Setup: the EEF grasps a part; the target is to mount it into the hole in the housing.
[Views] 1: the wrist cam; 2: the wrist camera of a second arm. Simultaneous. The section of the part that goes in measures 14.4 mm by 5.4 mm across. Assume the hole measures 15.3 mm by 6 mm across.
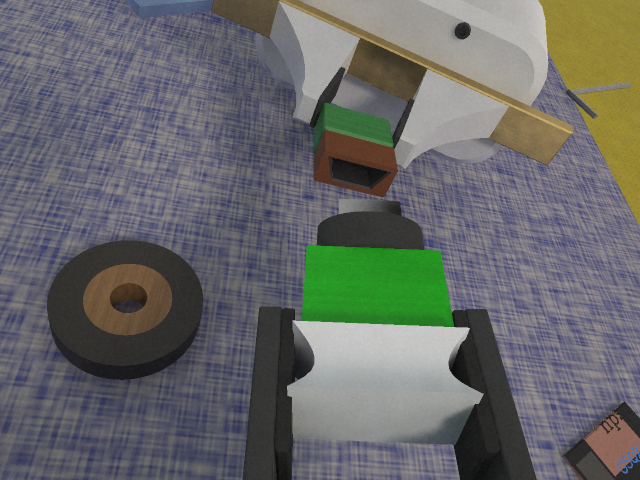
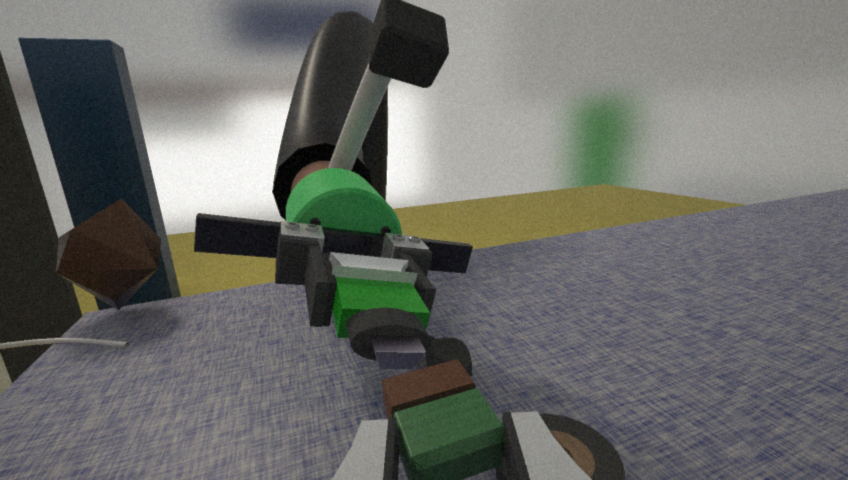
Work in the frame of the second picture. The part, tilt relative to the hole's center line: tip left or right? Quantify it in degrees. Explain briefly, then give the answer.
Tip at (398, 360)
50 mm back along its center line: (368, 281)
If it were straight, that would be at (363, 282)
The difference has a component of 4.5 px right
At about 2.67 px/mm, that's 4.5 / 2.67 = 1.7 mm
Its rear end leans asin(1.7 / 50) = 2° that way, so its tip points left
So: Left, 2°
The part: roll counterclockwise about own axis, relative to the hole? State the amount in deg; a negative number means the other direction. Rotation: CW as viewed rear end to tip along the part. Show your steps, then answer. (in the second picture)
Across its tip, its midline runs from (374, 360) to (422, 360)
Matched to the hole, that would run from (374, 366) to (422, 355)
So it's rolled about 16° counterclockwise
So: 16
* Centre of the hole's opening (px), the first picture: (355, 174)
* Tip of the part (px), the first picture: (368, 207)
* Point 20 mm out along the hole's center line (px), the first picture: (359, 230)
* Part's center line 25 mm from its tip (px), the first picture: (372, 288)
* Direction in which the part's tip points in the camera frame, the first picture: [0.03, -0.70, 0.71]
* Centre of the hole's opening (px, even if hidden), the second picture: (422, 385)
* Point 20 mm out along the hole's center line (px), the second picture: (400, 340)
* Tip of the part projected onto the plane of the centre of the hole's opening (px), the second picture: (411, 388)
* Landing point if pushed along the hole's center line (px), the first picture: (365, 177)
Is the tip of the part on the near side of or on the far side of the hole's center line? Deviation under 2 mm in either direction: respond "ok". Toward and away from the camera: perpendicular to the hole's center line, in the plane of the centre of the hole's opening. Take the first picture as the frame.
ok
